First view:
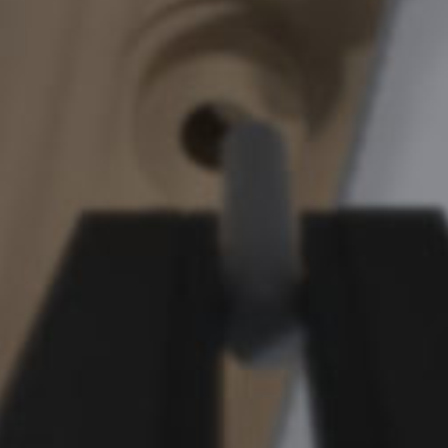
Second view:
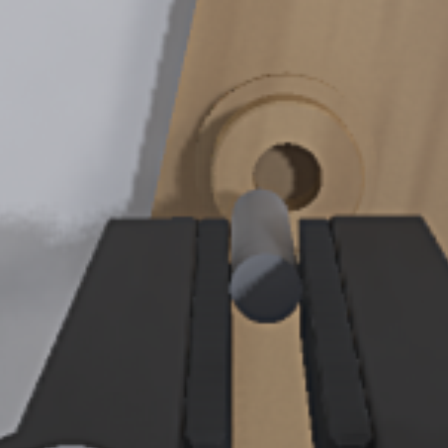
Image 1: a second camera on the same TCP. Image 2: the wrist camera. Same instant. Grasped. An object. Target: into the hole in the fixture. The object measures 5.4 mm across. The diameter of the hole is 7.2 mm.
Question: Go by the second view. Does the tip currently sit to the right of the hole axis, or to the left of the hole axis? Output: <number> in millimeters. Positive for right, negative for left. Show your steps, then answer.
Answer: Tip at [260, 216], hole at [287, 177]
Gap along the axis ≈ 8.5 mm
Pushed straight in, it lands at [258, 201]
Its miss has a component of 28.3 px left
Scale that way ≈ 9.77 px/mm
Offset = 28.3 / 9.77 = 2.9 mm
=> -2.9
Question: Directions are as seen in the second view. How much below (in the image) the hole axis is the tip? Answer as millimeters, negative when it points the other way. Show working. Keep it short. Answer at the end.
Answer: Tip at [260, 216], hole at [287, 177]
Gap along the axis ≈ 8.5 mm
Pushed straight in, it lands at [258, 201]
Its miss has a component of 24.8 px toward the bottom of the picture
Scale that way ≈ 9.59 px/mm
Offset = 24.8 / 9.59 = 2.6 mm
=> 2.6
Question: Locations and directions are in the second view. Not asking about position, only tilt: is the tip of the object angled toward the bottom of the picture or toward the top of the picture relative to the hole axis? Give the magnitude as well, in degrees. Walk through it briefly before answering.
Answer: Tip at [260, 216]
30 mm back along its center line: [266, 287]
If it were straight, that would be at [266, 287]
The difference has a component of 0.0 px toward the bottom of the picture
At about 12.9 px/mm, that's 0.0 / 12.9 = 0.0 mm
Its rear end leans asin(0.0 / 30) = 0° that way
=> 0°
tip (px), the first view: [254, 149]
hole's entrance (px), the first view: [219, 136]
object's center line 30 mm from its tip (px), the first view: [263, 332]
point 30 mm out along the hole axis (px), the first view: [219, 302]
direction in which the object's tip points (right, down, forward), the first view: [0.11, -0.32, 0.94]
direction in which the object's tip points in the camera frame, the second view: [0.13, -0.05, 0.99]
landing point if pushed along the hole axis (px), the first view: [252, 110]
